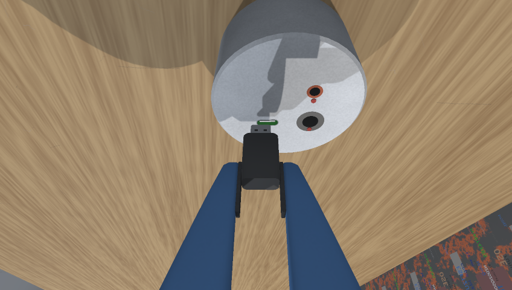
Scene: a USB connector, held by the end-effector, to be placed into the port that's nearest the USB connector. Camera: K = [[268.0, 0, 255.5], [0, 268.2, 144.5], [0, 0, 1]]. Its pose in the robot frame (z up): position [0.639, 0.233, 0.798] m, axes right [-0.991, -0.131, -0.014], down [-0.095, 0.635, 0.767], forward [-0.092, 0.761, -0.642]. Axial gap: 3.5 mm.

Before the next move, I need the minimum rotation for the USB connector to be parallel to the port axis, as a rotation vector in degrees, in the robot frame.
[0, 0, 0]

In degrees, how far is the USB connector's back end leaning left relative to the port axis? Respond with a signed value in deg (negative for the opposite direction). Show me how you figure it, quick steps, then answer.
Tip at (260, 126)
20 mm back along its center line: (260, 165)
If it were straight, that would be at (260, 165)
The difference has a component of 0.0 px right
At about 2.72 px/mm, that's 0.0 / 2.72 = 0.0 mm
Its back end leans asin(0.0 / 20) = 0° that way
Final answer: 0

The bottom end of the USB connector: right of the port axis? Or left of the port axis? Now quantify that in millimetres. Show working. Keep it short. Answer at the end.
Tip at (260, 126), port at (267, 122)
Gap along the axis ≈ 3.5 mm
Pushed straight in, it lands at (260, 120)
Its miss has a component of 6.6 px left
Scale that way ≈ 2.35 px/mm
Offset = 6.6 / 2.35 = 2.8 mm
Final answer: left, 2.8 mm

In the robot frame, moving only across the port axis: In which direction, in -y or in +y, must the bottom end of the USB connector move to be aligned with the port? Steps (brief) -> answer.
Move right ≈ 2.8 mm, along [-0.99, -0.16, 0.00]
Move away from the camera ≈ 1.4 mm, along [-0.16, 0.99, 0.00]
y: 2.8 × -0.16 + 1.4 × 0.99 = 0.9 mm
Final answer: +y

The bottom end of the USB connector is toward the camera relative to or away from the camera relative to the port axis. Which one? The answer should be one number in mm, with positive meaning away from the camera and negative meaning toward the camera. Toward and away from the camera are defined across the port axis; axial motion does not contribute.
-1.4

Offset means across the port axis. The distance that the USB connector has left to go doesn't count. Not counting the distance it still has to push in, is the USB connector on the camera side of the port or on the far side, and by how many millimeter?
On the camera side, 1.4 mm.

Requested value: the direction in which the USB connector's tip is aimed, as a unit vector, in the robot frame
[0.00, 0.00, -1.00]

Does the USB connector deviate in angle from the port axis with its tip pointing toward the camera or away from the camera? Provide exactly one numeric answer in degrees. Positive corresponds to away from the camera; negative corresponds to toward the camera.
0

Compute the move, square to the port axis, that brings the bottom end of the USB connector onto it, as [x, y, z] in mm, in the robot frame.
[-3.0, 1.0, 0.0]
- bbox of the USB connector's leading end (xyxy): [250, 124, 270, 128]
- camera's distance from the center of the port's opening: 11.5 cm
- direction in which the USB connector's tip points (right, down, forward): [0.01, -0.77, 0.64]
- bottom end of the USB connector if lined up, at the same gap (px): (267, 128)
